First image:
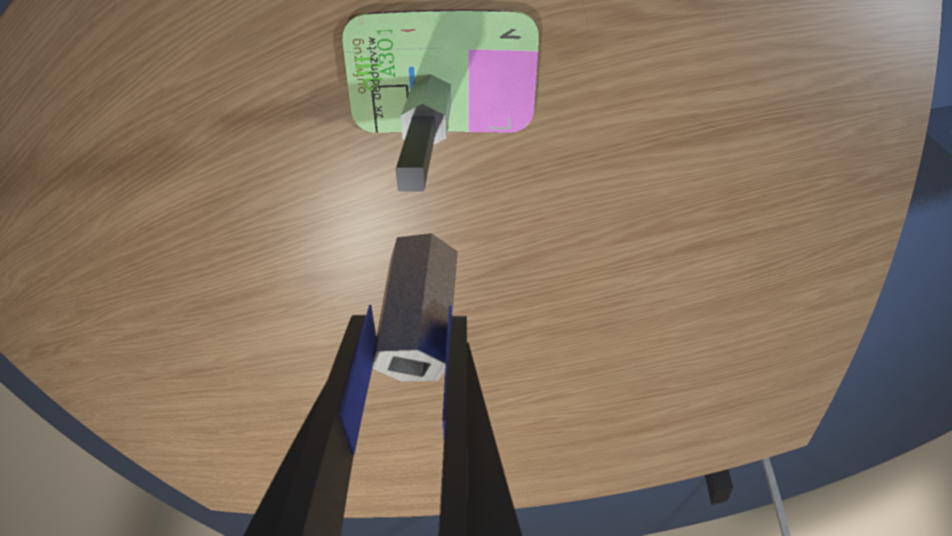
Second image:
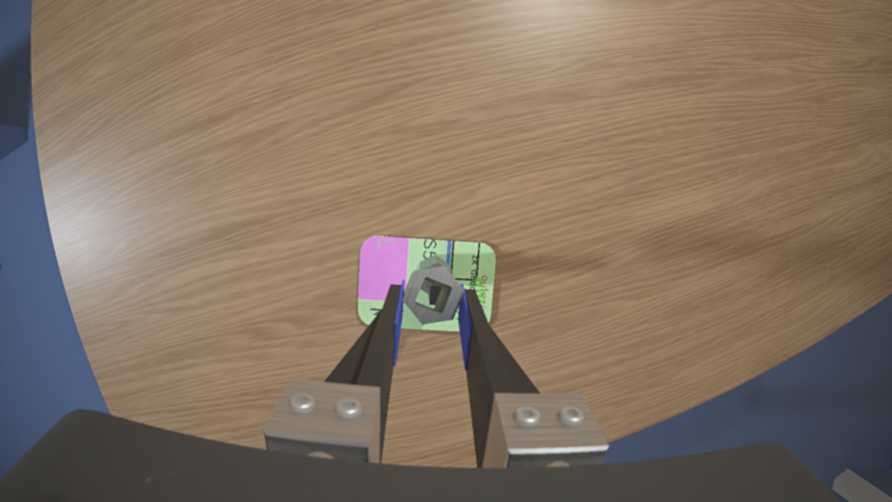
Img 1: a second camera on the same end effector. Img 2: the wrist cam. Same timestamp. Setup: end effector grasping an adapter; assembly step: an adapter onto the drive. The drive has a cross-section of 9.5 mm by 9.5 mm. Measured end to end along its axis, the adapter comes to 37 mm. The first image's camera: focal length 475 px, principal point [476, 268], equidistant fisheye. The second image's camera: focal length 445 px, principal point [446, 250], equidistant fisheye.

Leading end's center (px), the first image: [423, 254]
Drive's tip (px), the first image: [410, 179]
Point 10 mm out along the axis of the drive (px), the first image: [406, 196]
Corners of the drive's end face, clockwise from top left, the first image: [395, 167], [423, 167], [424, 191], [397, 191]
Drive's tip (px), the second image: [439, 295]
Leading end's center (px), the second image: [427, 293]
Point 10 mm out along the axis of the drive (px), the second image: [440, 300]
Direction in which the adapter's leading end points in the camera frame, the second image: [-0.10, 0.08, 0.99]
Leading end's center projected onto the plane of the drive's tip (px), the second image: [425, 280]
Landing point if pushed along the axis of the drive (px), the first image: [432, 197]
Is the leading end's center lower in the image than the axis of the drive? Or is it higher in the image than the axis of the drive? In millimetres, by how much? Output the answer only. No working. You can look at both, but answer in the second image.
8 mm higher
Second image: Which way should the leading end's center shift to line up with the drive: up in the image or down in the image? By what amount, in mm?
8 mm down
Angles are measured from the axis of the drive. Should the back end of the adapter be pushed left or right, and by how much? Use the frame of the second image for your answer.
Left, 2°
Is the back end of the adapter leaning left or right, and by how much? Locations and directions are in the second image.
Right, 2°
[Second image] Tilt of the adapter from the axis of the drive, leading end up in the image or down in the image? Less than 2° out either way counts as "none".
Down
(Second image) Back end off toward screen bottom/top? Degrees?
Toward screen top, 11°
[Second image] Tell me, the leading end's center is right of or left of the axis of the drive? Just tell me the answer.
Left
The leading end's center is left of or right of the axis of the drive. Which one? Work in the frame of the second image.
Left
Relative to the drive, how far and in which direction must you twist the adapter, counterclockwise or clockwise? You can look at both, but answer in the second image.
Twist it 18° counterclockwise.
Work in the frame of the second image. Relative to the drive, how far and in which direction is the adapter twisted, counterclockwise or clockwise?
It's twisted 18° clockwise.
